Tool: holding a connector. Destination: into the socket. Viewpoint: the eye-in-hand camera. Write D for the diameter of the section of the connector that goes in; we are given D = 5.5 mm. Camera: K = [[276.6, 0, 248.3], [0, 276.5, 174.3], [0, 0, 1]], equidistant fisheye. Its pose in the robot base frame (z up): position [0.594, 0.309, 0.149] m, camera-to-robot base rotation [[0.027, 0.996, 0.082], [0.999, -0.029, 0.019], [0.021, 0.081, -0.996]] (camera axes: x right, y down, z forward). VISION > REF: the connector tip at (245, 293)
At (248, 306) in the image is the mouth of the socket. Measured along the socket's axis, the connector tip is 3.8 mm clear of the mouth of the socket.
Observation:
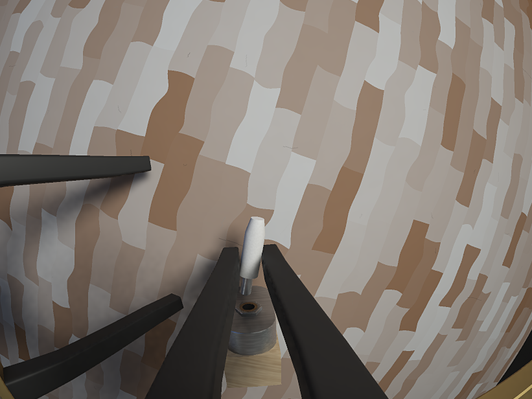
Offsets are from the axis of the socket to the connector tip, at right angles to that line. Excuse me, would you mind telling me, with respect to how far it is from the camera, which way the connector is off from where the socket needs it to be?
Too far from the camera
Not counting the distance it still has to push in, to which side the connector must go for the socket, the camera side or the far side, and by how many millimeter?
To the camera side, 6.9 mm.
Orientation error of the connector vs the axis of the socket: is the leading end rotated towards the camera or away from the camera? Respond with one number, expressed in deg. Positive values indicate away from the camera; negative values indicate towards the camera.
1
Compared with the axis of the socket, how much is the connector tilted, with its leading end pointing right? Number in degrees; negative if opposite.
-12
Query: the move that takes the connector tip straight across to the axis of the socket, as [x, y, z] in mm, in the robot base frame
[-0.1, 1.4, 6.9]
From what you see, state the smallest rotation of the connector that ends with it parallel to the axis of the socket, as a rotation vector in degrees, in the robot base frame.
[0, -1, 12]
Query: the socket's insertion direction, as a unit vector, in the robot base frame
[1.00, 0.04, 0.00]
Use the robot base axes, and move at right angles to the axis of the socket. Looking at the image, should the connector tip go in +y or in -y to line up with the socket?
+y
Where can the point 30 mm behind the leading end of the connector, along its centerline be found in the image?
(254, 238)
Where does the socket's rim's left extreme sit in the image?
(242, 307)
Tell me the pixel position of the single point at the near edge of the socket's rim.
(248, 310)
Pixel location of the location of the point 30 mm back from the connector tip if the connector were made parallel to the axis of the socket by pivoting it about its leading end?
(240, 237)
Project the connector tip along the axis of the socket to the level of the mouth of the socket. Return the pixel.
(245, 300)
